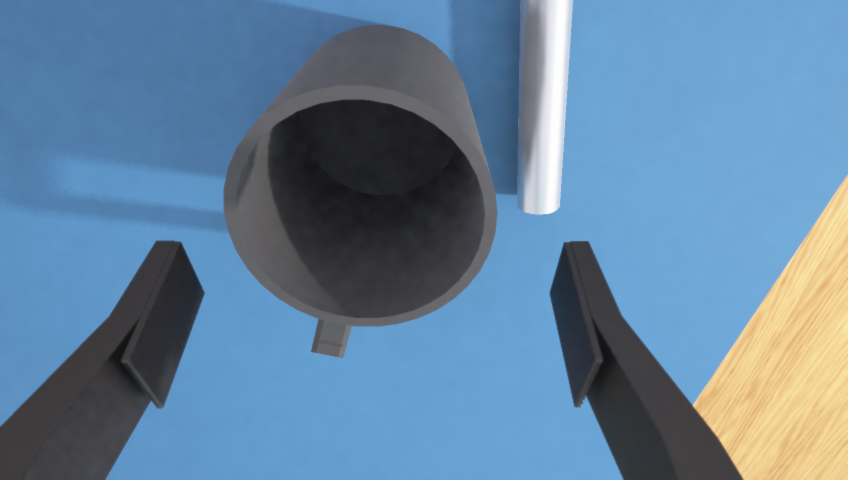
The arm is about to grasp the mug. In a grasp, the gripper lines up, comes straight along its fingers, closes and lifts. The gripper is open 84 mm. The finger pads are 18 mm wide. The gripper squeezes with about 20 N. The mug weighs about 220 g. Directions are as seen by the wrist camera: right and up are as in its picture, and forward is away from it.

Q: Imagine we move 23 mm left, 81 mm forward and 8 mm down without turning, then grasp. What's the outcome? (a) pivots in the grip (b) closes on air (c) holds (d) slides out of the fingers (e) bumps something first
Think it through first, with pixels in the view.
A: Open fingertips: (226, 276) and (443, 276)
Their height above the table: 55 mm
Way in: clear.
The fingers overlap it by 29 mm from their tips.
Width at the pads: 17 mm
Once gripped, the pads press on it head-on.
Weight: about 220 g
Center of mass: (371, 167)
The pads can hold that.
Answer: c

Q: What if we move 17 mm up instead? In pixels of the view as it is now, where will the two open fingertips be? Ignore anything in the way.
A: (193, 194) and (555, 195)

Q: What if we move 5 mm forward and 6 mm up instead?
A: (202, 242) and (551, 242)

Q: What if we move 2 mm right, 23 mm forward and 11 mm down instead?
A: (238, 301) and (542, 301)
